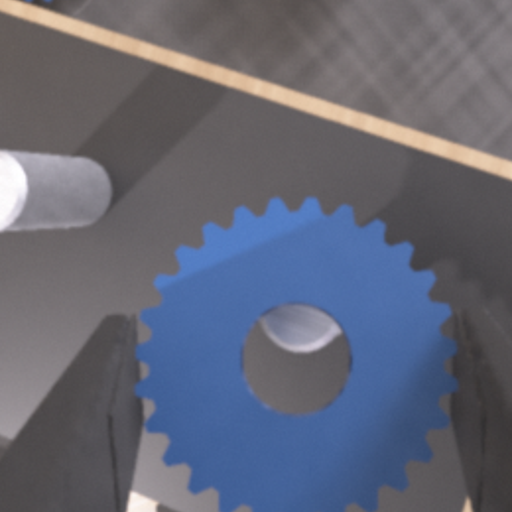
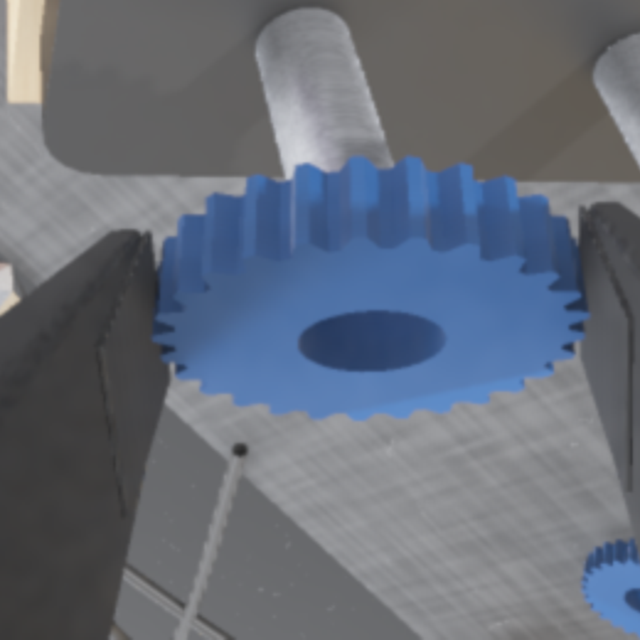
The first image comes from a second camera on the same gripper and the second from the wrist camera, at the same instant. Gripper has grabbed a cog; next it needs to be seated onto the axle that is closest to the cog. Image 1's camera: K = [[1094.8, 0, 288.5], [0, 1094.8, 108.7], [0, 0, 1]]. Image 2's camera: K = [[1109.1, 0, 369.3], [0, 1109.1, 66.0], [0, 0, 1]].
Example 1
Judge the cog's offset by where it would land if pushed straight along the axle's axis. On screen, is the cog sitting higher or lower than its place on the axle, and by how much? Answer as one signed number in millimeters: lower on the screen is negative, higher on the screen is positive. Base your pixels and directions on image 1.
-5.8 mm
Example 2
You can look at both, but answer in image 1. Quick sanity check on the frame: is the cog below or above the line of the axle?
Below
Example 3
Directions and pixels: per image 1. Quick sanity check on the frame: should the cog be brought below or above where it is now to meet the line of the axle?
Above
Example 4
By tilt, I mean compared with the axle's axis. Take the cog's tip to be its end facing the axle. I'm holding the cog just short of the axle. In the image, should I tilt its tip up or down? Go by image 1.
Up
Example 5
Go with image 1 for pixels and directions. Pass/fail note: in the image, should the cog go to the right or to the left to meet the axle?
To the left
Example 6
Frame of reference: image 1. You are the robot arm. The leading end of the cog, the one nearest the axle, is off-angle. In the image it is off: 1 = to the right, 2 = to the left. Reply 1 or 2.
2
